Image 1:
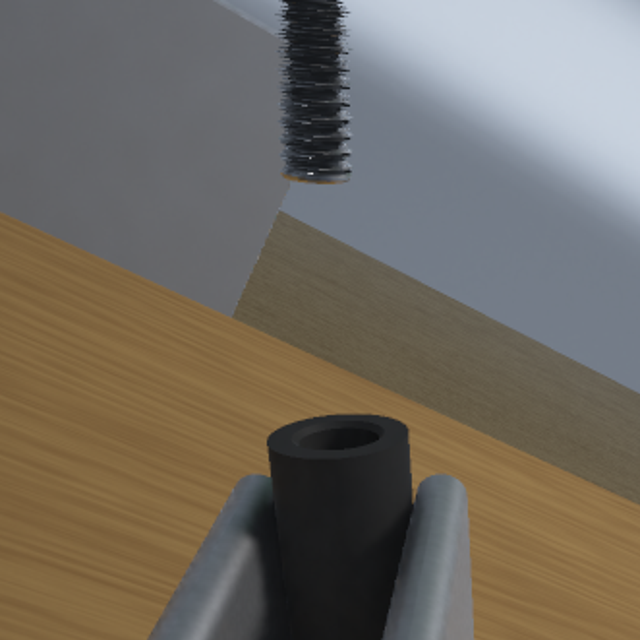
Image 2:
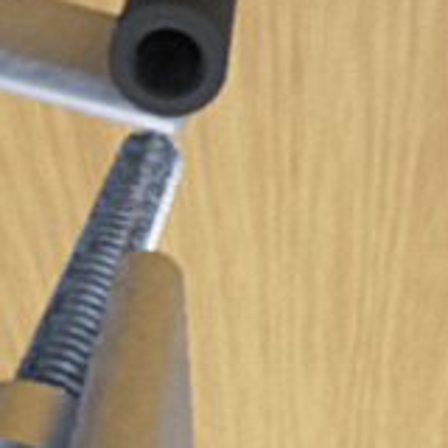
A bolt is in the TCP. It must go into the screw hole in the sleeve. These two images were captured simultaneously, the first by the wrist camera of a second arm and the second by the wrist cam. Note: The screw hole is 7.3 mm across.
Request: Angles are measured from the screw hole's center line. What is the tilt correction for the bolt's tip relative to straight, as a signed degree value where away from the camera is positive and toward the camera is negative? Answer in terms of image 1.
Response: -6°
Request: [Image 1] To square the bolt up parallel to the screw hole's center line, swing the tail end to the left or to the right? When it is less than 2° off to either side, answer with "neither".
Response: Left
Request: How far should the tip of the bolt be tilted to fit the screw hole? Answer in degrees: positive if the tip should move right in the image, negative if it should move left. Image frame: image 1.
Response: +4°
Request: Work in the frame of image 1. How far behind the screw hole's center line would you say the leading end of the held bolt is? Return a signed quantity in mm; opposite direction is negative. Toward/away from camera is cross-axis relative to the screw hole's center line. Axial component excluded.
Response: 0.5
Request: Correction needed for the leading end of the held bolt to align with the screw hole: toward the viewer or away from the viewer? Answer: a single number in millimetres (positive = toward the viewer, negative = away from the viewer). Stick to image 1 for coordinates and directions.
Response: 0.5
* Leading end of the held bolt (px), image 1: (316, 178)
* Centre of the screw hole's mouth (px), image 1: (338, 434)
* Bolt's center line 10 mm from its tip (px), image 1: (313, 45)
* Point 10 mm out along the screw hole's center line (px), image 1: (328, 325)
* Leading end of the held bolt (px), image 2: (151, 155)
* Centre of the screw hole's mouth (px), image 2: (167, 62)
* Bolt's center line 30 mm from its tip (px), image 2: (64, 366)
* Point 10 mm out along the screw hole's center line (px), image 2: (158, 100)
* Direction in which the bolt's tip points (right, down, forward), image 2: [0.11, -0.56, 0.82]
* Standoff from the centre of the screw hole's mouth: 22.2 mm
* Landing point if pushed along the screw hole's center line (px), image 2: (173, 63)
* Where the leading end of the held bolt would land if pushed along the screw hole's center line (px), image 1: (340, 432)
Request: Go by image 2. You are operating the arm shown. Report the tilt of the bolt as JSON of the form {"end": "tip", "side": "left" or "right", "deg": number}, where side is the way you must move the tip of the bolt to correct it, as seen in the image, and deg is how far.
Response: {"end": "tip", "side": "left", "deg": 5}
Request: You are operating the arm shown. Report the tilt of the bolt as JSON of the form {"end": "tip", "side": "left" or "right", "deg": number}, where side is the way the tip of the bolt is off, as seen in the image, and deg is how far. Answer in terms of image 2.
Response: {"end": "tip", "side": "right", "deg": 5}
